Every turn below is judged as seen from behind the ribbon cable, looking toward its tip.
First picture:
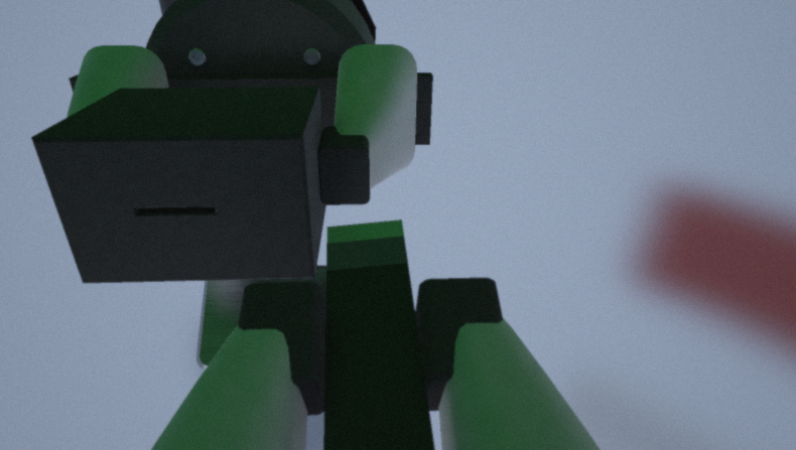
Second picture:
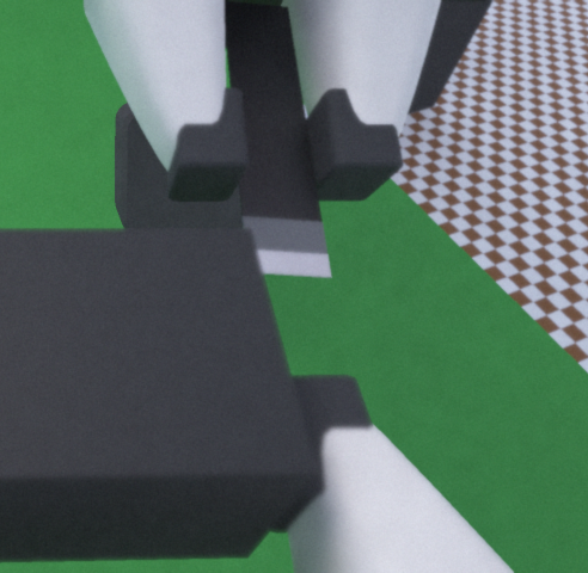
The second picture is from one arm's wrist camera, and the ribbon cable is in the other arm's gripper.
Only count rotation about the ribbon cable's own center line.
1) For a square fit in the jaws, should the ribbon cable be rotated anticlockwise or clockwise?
clockwise

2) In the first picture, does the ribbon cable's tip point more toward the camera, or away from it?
away
